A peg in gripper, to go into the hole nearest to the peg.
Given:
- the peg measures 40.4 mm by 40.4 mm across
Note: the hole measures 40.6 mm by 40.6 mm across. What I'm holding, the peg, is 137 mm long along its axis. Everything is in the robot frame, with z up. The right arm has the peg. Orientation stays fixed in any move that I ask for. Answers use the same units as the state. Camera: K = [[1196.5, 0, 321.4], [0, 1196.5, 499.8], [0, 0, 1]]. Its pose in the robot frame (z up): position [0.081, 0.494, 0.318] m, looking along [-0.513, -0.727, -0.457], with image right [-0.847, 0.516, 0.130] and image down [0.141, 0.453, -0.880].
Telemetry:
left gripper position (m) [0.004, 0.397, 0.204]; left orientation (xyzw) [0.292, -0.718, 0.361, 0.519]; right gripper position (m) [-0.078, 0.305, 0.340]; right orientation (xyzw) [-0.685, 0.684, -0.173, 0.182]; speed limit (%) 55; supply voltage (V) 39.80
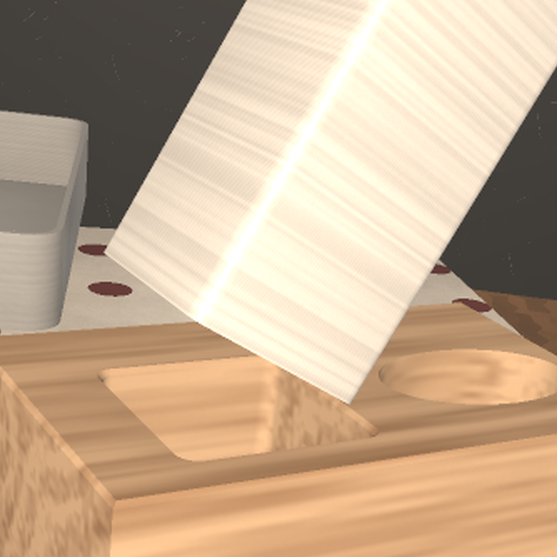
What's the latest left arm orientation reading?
[0.292, -0.718, 0.361, 0.519]

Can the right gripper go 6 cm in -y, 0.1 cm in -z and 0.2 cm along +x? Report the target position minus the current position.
[0.002, -0.060, -0.001]

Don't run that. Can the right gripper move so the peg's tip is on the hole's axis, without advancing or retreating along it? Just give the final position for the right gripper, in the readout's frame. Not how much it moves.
[-0.081, 0.306, 0.340]
